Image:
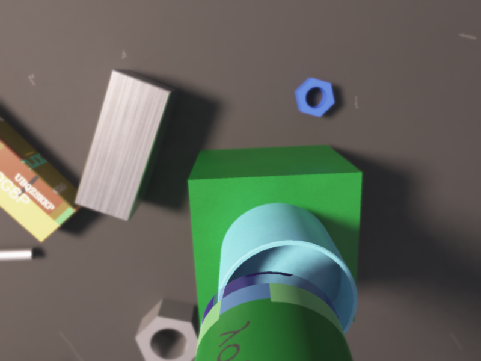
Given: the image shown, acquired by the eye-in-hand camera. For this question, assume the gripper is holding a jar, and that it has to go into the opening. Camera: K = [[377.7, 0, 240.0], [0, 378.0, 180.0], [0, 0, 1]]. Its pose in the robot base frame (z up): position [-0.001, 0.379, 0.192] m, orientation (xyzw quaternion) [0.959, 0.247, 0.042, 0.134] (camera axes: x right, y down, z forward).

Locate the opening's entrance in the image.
(287, 305)
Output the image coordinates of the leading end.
(269, 326)
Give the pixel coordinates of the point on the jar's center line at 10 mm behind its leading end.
(271, 352)
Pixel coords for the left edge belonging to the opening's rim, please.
(223, 316)
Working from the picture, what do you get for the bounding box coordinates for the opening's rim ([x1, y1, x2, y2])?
[222, 245, 353, 359]
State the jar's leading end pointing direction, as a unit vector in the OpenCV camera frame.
[0.02, -0.31, 0.95]
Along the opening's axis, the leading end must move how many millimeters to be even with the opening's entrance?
11 mm
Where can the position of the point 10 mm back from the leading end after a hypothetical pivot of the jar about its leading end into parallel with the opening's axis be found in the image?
(272, 351)
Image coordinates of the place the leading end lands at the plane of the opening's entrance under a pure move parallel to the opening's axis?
(266, 303)
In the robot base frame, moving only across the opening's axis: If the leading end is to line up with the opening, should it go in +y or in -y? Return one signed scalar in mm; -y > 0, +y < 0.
-3
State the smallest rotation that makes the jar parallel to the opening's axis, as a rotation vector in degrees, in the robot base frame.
[-3, 1, 0]
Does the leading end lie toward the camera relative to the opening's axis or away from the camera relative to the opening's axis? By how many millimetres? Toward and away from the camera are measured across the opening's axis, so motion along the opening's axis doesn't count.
toward, 2 mm
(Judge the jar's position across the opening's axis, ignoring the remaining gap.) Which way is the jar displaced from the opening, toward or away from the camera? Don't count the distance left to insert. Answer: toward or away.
toward
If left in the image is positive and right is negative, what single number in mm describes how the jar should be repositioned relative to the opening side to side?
-7 mm
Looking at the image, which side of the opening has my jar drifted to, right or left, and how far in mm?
Left, 7 mm
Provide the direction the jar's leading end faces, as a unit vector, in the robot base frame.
[0.01, 0.05, -1.00]
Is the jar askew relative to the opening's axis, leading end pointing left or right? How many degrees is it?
right, 2°
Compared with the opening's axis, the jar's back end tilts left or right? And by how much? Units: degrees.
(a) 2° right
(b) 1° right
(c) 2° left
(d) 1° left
c
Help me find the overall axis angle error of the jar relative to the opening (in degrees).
3°
